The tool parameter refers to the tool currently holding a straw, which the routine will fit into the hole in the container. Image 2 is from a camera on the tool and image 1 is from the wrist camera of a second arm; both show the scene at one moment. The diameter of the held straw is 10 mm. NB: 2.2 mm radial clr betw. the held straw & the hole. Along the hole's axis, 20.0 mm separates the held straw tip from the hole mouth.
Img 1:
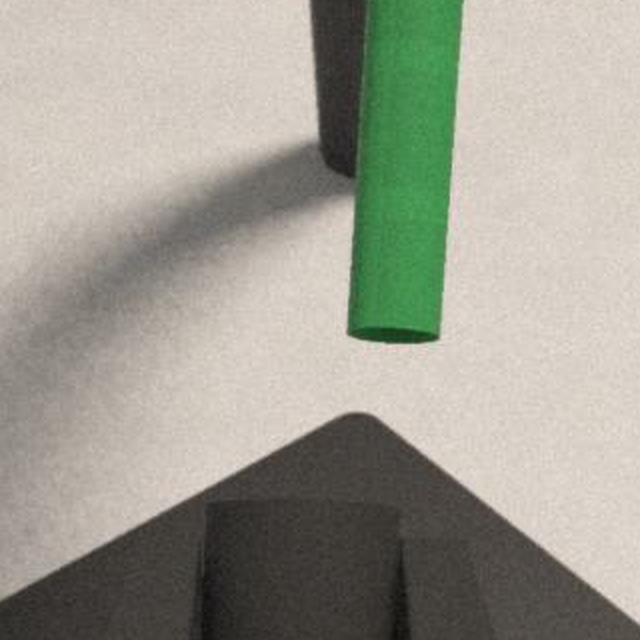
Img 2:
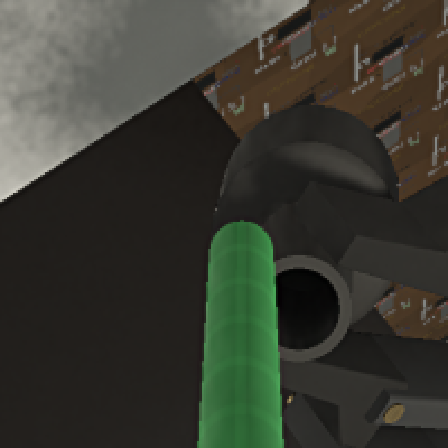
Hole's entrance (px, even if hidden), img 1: [303, 508]
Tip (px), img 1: [393, 335]
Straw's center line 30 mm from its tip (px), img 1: [412, 43]
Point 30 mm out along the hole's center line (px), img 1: [311, 187]
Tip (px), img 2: [241, 254]
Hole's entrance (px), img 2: [298, 309]
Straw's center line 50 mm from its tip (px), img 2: [241, 380]
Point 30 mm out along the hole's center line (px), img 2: [291, 378]
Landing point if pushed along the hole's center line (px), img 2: [249, 214]
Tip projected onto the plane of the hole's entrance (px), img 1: [388, 524]

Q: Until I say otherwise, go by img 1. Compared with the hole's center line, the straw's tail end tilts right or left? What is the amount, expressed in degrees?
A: Right, 2°

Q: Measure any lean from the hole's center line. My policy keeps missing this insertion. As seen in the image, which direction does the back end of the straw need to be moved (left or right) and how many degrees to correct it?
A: Left, 2 degrees

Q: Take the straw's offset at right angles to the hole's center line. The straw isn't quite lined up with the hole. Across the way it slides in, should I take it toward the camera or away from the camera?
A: toward

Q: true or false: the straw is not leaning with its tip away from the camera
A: false

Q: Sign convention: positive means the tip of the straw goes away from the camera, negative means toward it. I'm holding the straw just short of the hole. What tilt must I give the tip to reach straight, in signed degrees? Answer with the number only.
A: -3
